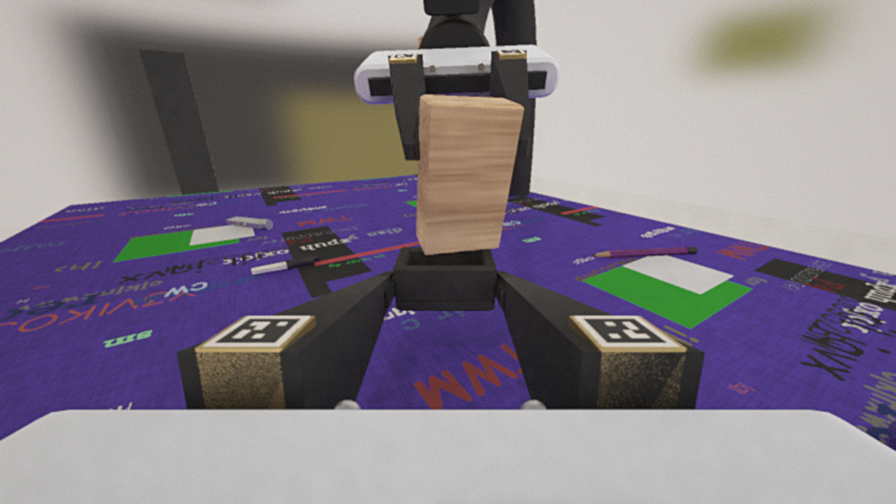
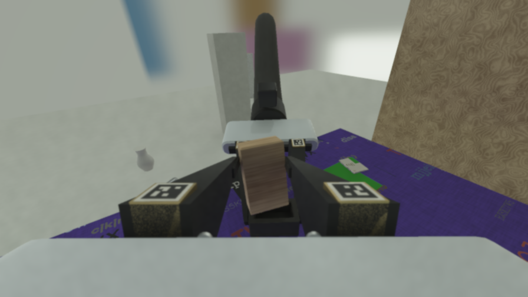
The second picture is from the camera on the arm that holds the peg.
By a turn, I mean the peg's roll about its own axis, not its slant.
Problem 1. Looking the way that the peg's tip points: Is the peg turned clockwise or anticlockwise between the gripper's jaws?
anticlockwise

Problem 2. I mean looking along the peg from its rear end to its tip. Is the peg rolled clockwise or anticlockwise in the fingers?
anticlockwise
